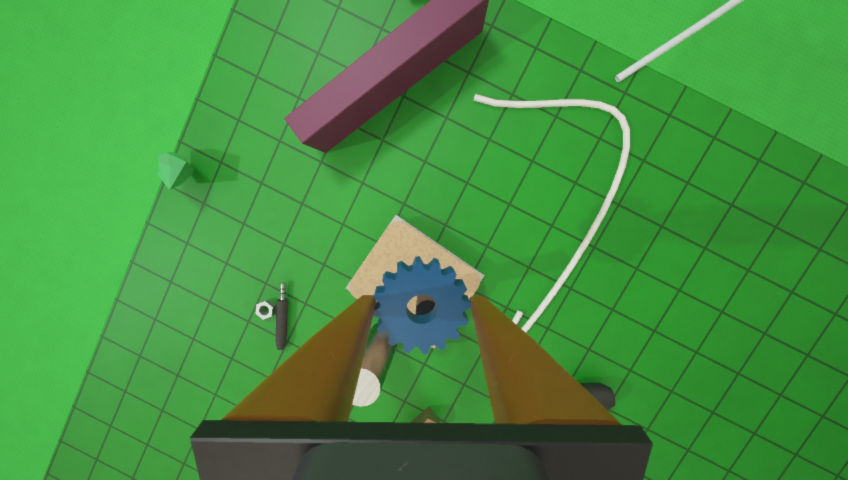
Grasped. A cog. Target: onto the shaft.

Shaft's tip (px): (427, 312)
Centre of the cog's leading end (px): (420, 301)
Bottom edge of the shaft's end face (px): (427, 324)
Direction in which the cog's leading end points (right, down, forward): [-0.06, -0.22, 0.97]
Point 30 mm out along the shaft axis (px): (428, 325)
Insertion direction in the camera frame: [0.00, -0.02, 1.00]
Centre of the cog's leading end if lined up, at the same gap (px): (428, 325)
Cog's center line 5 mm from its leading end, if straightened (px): (420, 303)
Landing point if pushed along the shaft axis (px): (421, 291)

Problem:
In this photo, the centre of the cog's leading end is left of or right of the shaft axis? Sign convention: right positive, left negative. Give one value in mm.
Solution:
-3.4

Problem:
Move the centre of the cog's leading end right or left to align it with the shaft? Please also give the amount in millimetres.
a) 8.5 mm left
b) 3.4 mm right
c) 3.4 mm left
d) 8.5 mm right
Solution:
b

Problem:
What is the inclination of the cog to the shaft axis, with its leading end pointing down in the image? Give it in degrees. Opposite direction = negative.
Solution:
-11.9

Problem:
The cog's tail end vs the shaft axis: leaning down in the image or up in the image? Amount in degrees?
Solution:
11.9 degrees down

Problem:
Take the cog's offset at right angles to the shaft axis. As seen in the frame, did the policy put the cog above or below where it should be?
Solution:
Above

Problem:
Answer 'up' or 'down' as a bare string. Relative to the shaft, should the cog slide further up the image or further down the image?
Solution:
down
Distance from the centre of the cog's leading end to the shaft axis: 11.8 mm
